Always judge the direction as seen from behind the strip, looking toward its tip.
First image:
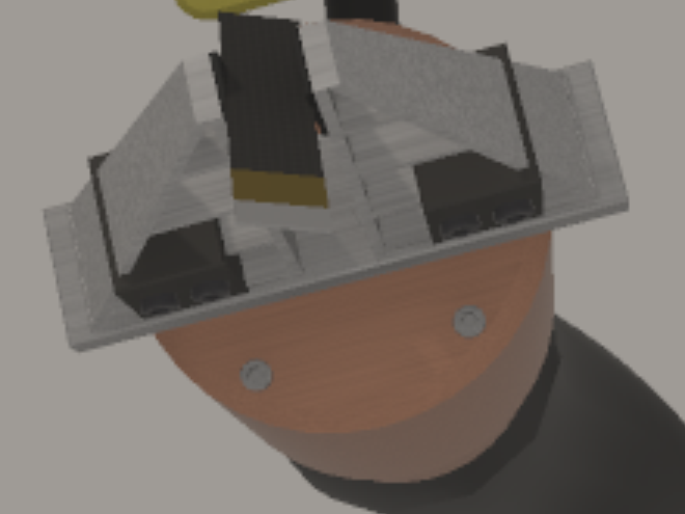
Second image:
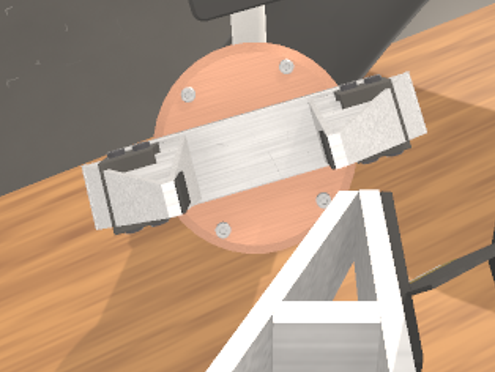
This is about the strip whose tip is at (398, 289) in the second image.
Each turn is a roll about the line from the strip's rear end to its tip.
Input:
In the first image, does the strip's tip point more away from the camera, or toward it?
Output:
Toward
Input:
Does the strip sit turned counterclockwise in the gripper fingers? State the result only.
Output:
Yes
